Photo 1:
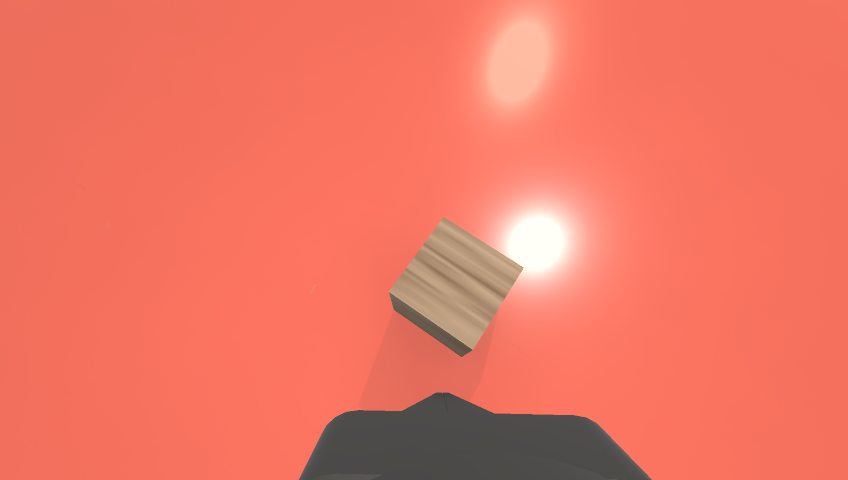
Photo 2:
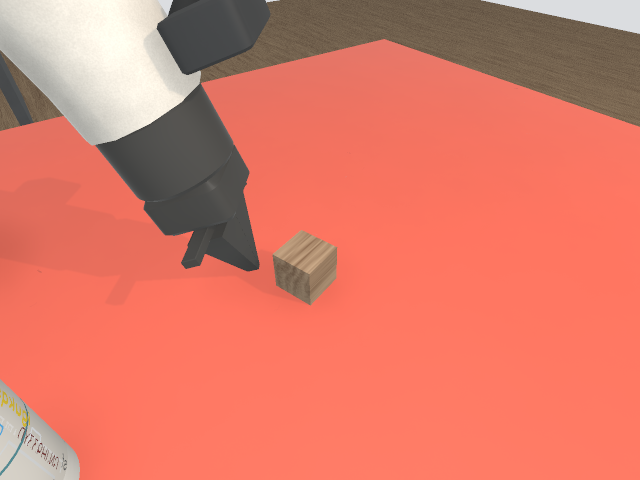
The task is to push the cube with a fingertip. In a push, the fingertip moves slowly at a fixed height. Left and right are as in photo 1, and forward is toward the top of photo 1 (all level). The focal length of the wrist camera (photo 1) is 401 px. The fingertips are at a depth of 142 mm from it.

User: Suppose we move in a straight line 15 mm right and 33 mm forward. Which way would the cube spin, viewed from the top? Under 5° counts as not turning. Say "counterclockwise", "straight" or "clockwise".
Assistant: counterclockwise

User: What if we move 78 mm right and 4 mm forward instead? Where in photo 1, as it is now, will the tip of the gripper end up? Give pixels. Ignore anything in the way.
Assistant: (658, 394)

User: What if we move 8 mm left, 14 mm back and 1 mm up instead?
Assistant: (419, 450)

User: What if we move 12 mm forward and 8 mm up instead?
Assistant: (443, 369)
